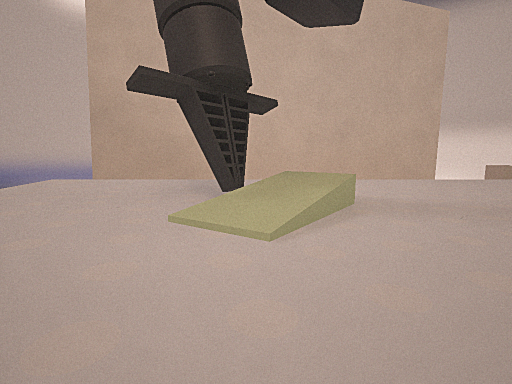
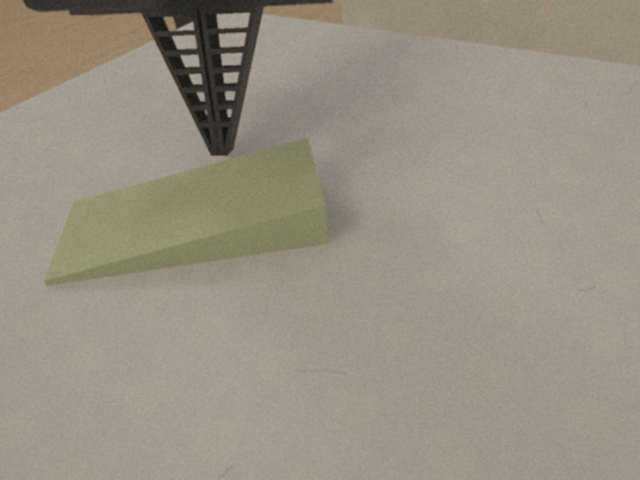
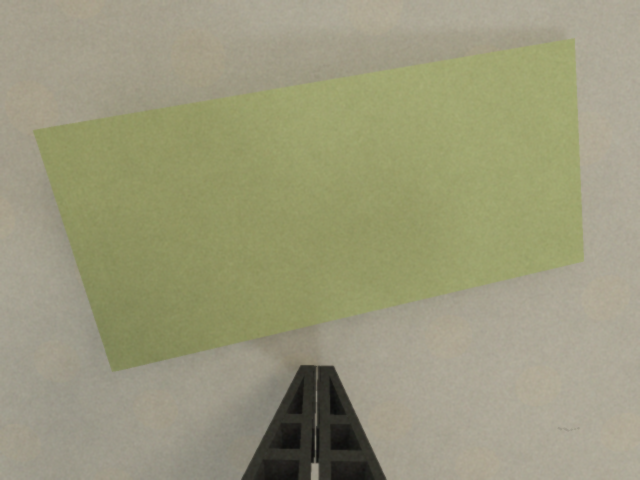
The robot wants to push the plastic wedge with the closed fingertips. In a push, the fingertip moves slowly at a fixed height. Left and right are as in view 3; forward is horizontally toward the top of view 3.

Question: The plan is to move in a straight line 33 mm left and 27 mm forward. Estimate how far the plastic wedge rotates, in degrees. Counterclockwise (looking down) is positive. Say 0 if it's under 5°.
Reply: -18

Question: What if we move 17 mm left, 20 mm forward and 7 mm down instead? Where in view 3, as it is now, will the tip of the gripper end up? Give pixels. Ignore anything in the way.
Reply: (254, 301)

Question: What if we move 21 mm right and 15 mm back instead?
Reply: (394, 433)

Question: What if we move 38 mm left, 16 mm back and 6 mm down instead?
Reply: (185, 420)

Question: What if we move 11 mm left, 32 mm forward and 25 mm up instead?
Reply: (257, 303)
